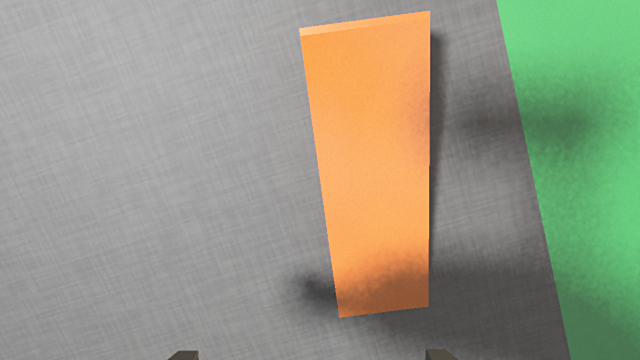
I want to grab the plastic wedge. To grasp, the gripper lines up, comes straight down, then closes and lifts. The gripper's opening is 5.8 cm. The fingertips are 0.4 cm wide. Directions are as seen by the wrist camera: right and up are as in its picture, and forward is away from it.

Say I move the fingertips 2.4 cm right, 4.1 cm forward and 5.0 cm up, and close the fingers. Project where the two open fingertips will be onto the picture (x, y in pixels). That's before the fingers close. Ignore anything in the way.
[298, 165] and [465, 165]

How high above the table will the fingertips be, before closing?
1.5 cm

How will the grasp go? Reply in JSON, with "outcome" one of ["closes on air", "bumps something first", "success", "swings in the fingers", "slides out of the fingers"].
{"outcome": "success"}
